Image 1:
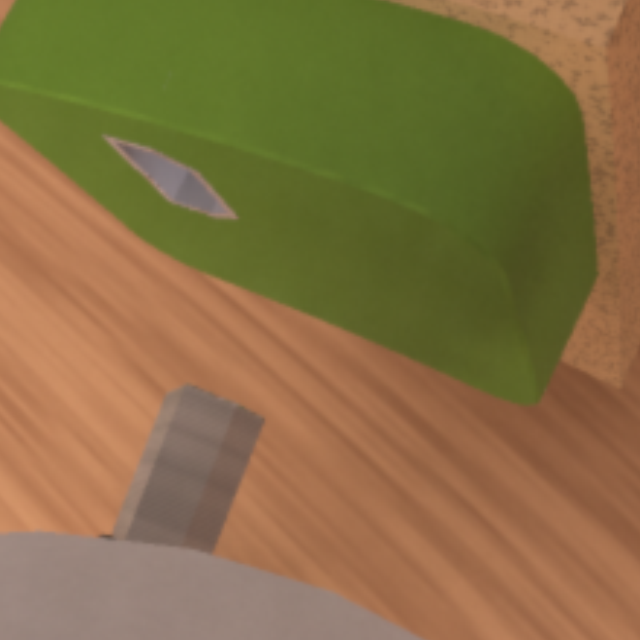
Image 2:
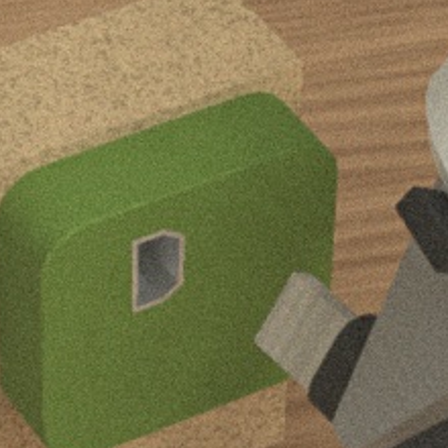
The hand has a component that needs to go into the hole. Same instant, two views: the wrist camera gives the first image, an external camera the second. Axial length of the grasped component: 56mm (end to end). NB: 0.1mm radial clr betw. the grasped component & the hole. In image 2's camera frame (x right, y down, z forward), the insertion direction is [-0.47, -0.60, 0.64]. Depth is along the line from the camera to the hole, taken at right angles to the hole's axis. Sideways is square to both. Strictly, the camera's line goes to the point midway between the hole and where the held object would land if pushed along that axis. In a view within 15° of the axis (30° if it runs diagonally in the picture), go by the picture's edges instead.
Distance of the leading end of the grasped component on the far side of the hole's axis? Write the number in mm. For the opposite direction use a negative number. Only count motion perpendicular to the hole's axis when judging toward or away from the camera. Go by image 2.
9.1
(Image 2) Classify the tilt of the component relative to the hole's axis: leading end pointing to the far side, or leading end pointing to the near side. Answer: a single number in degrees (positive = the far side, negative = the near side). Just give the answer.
-3
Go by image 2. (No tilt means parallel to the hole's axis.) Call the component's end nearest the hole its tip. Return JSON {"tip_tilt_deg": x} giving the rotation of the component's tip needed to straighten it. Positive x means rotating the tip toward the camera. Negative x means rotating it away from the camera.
{"tip_tilt_deg": -3}
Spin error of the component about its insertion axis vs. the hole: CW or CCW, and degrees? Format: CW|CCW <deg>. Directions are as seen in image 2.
CW 33
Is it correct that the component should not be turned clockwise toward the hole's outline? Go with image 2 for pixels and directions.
Yes
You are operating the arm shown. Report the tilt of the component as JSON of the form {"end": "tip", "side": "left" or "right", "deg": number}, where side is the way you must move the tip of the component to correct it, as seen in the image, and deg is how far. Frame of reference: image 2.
{"end": "tip", "side": "right", "deg": 5}
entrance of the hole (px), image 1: [177, 182]
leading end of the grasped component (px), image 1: [215, 403]
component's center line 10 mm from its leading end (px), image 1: [181, 491]
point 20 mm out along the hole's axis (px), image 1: [98, 335]
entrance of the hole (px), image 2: [157, 268]
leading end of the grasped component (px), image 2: [288, 308]
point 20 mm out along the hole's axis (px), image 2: [210, 328]
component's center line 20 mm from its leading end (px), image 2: [352, 366]
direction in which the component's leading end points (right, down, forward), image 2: [-0.56, -0.57, 0.60]
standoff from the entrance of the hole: 21.6 mm
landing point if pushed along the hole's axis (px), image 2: [230, 244]
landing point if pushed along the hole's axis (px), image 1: [304, 227]
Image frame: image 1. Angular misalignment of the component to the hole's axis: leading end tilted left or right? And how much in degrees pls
5° left
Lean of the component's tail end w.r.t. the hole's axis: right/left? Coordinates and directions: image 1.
right
